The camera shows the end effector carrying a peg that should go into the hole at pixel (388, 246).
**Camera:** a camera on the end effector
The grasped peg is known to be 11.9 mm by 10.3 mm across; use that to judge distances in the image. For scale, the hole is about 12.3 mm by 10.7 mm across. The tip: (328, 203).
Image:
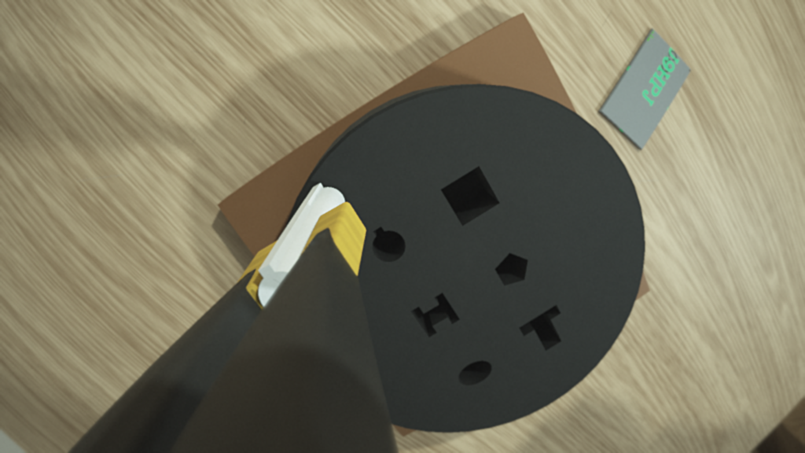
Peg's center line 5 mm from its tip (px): (326, 208)

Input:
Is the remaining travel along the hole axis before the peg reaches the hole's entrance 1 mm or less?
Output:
Yes
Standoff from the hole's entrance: 1 mm
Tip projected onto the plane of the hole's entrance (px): (328, 202)
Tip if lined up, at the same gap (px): (388, 247)
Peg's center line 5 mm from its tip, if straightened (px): (327, 207)

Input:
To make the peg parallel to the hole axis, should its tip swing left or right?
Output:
Left

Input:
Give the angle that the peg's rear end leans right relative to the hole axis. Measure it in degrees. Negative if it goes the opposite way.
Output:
-4

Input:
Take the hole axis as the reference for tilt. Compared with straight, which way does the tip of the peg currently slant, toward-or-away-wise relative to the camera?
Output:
Toward the camera

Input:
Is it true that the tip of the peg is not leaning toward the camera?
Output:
No

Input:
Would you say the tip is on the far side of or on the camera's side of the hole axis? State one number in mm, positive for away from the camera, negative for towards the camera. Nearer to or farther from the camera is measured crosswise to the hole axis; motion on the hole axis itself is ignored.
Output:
-13

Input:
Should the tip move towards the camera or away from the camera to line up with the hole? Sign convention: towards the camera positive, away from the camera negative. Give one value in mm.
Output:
-13

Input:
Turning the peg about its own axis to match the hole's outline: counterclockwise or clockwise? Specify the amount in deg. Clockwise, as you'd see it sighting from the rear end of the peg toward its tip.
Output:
Counterclockwise, 2°
